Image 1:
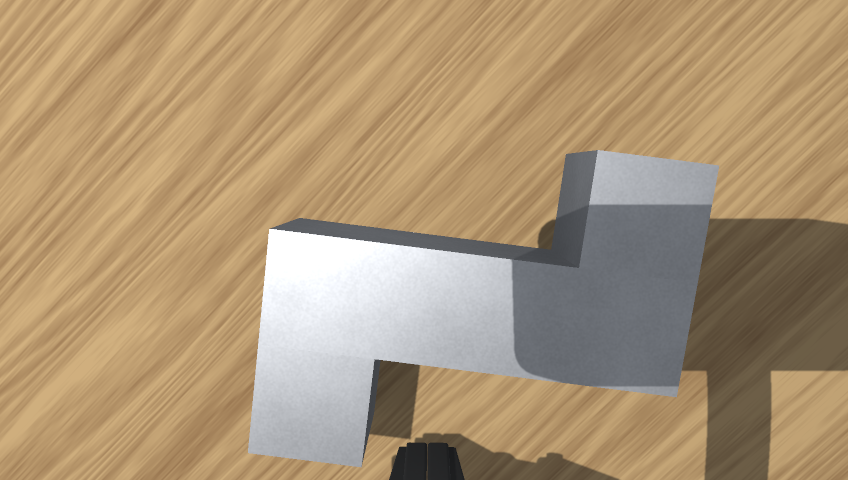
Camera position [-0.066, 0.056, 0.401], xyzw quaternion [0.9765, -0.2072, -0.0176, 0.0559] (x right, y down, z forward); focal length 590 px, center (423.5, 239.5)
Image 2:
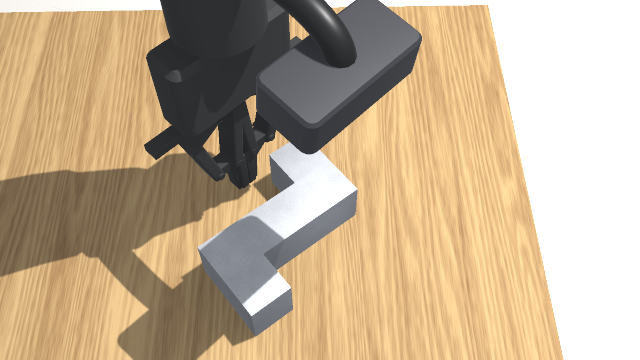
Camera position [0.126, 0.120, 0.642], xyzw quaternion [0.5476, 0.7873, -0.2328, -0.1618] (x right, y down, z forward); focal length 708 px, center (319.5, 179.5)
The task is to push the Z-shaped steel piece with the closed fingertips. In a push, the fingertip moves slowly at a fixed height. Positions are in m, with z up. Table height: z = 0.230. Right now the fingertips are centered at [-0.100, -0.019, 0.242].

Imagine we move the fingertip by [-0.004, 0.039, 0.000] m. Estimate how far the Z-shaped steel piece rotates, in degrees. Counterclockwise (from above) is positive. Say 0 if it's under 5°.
-27

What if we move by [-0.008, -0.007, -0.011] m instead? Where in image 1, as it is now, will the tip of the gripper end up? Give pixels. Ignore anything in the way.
[412, 476]
